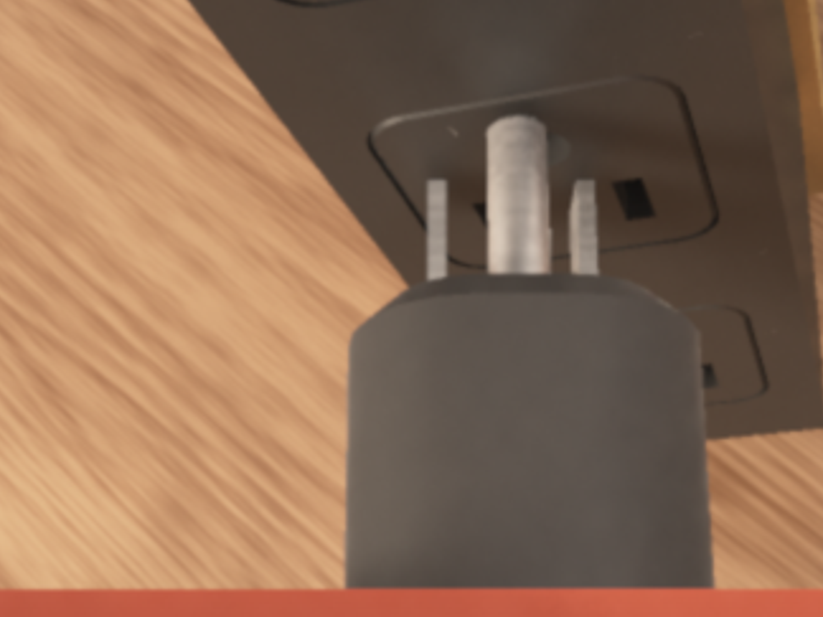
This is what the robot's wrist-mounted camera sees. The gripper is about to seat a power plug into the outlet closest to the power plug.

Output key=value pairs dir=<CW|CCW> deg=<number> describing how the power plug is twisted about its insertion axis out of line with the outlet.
dir=CW deg=18

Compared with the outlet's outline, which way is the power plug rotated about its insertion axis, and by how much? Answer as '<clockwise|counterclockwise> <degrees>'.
clockwise 18

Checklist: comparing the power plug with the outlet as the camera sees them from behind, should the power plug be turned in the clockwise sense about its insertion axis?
No

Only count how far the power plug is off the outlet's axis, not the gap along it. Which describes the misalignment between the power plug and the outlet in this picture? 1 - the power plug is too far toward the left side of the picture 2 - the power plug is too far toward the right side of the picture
1

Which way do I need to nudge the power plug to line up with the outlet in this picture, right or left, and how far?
Right, 3 mm

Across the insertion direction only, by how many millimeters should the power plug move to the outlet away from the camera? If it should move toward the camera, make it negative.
+5 mm

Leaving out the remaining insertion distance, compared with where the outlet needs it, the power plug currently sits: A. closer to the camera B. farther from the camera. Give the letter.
A
